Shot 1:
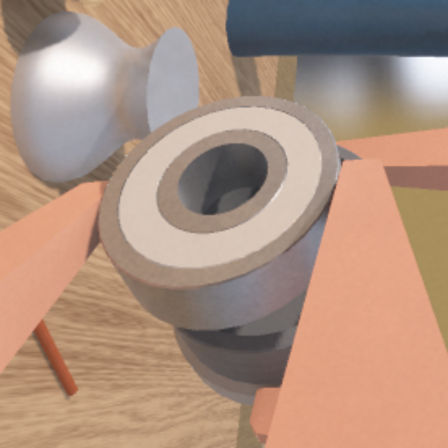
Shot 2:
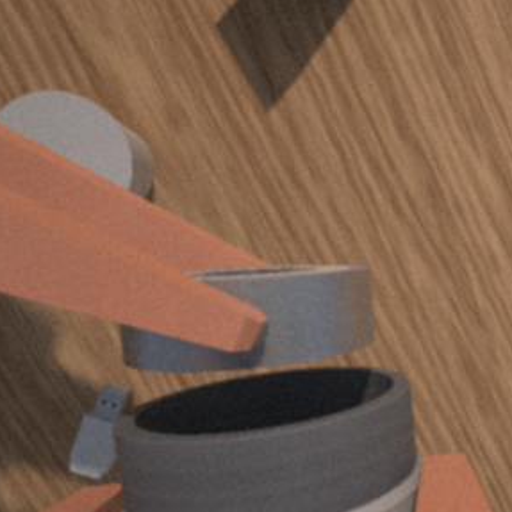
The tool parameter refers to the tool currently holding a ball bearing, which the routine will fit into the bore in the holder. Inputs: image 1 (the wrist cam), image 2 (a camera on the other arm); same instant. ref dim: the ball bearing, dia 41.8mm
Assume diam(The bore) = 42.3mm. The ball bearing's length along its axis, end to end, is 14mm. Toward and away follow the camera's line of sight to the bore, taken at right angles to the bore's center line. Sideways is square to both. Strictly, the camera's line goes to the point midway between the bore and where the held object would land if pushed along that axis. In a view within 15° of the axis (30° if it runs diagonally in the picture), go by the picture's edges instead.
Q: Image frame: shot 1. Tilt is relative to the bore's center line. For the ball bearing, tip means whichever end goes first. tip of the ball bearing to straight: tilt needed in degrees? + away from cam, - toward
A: +2°
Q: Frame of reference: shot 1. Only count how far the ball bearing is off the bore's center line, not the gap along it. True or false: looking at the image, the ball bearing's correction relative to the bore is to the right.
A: True
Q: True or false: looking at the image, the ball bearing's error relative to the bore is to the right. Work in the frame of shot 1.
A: False
